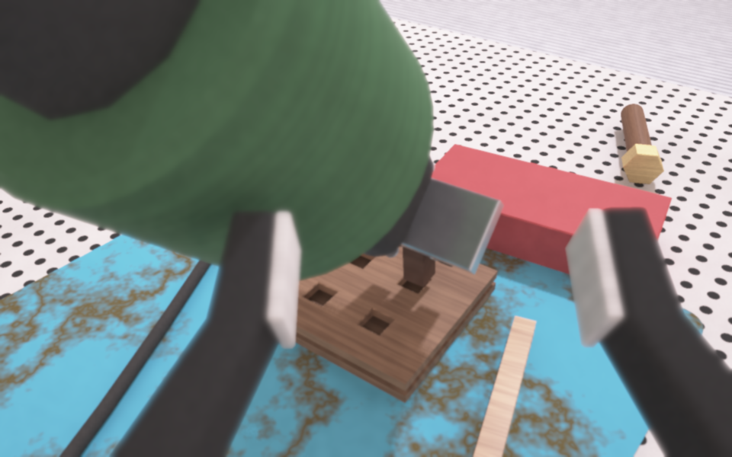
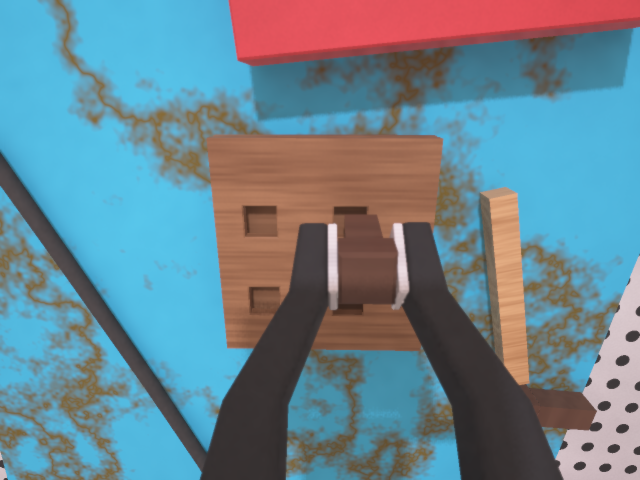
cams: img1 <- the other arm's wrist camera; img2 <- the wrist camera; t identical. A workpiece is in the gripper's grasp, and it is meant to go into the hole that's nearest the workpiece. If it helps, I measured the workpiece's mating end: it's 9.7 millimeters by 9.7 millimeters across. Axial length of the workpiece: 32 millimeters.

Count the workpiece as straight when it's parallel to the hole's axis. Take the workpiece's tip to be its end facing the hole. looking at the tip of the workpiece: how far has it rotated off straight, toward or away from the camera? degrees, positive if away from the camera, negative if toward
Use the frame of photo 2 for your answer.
-2°
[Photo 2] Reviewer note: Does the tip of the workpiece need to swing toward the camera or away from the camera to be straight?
The tip needs to swing 2° away from the camera.
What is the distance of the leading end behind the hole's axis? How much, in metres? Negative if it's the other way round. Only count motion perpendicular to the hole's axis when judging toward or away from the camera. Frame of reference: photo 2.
0.0012
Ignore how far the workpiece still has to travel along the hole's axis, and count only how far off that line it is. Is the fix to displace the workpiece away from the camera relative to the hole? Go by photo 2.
No
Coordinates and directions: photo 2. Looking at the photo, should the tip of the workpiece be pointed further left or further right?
It should be pointed further left.
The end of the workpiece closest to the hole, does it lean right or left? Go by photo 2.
It leans right.
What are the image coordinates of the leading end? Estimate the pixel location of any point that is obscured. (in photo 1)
[419, 276]
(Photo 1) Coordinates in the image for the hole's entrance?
[414, 281]
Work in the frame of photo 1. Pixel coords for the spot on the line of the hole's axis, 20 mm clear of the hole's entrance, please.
[415, 244]
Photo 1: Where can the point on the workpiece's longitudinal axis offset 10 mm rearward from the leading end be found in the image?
[419, 258]
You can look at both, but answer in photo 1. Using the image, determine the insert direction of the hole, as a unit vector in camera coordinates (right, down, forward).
[0.03, 0.80, 0.60]
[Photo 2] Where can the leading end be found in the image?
[360, 229]
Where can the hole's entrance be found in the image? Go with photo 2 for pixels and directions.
[350, 222]
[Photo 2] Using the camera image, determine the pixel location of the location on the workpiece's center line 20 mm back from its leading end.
[364, 258]
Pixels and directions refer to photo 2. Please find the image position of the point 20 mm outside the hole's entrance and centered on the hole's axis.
[354, 246]
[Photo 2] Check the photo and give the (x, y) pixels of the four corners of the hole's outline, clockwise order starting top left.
[333, 206], [367, 206], [366, 238], [333, 238]
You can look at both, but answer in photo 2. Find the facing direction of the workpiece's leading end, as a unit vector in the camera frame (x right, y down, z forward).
[0.05, -0.38, 0.92]
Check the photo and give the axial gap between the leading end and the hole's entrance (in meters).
0.0048
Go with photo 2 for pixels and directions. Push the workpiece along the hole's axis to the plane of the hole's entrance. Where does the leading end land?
[359, 224]
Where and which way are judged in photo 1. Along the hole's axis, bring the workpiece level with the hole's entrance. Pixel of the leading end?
[419, 284]
